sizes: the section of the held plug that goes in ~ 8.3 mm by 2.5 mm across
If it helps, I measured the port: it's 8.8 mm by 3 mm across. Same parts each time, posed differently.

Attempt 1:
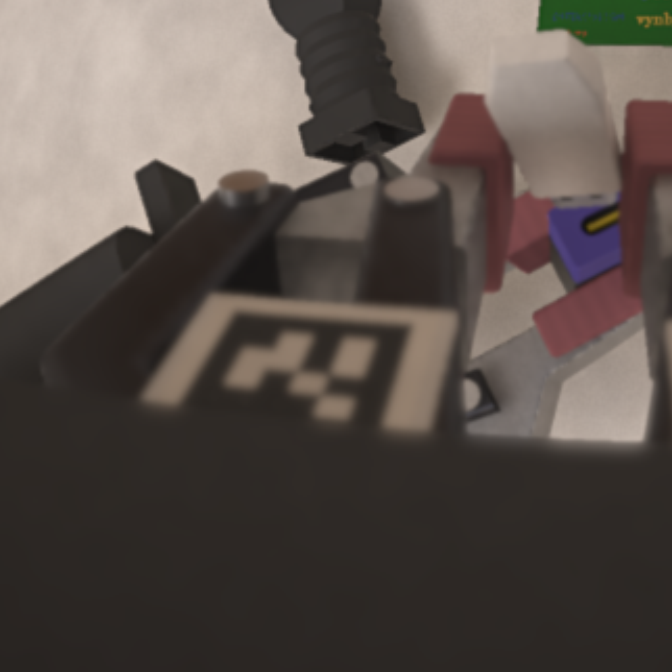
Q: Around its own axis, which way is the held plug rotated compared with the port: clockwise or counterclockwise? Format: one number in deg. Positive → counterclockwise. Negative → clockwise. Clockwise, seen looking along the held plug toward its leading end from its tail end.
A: -26
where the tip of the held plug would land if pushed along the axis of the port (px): [583, 219]

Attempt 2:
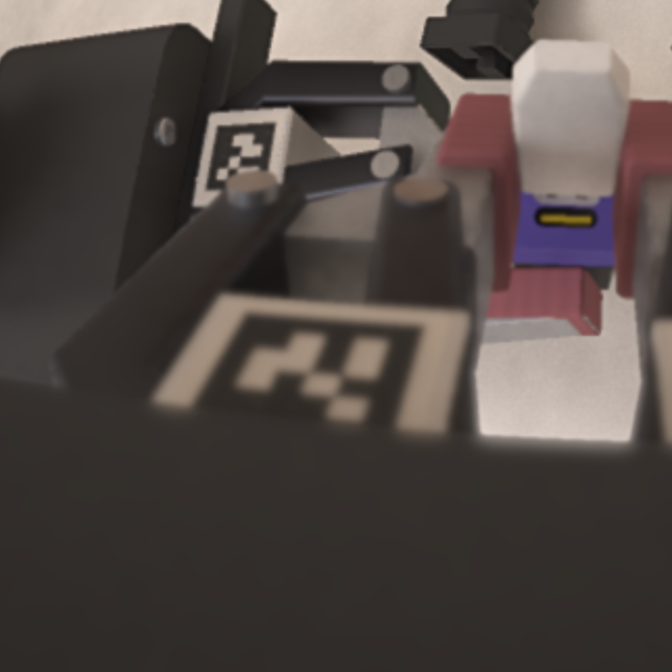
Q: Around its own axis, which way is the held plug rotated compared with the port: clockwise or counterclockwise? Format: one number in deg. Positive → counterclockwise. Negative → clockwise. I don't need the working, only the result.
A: 0
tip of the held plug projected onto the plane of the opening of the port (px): [566, 217]

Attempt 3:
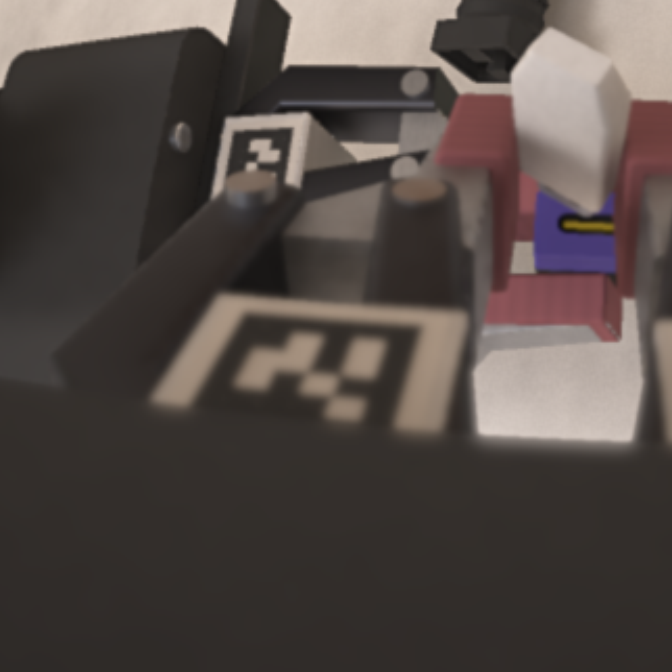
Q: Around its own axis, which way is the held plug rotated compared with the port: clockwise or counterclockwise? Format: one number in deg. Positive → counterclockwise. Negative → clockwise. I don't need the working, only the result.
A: -29
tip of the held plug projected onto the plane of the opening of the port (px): [565, 217]

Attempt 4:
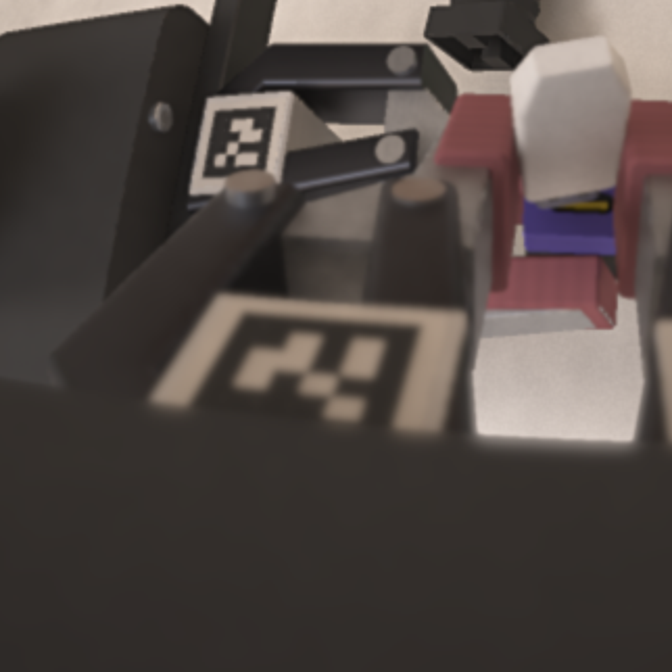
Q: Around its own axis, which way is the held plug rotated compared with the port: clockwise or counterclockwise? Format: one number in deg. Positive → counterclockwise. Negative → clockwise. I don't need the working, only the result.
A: +13
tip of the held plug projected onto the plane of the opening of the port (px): [566, 201]

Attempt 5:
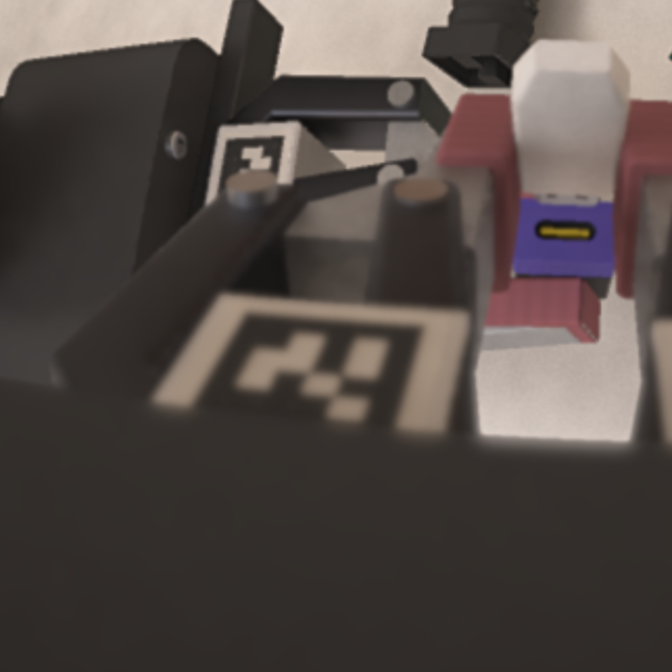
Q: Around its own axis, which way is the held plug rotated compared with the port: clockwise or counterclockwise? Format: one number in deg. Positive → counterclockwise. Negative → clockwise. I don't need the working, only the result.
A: 0
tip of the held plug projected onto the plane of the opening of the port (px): [565, 229]
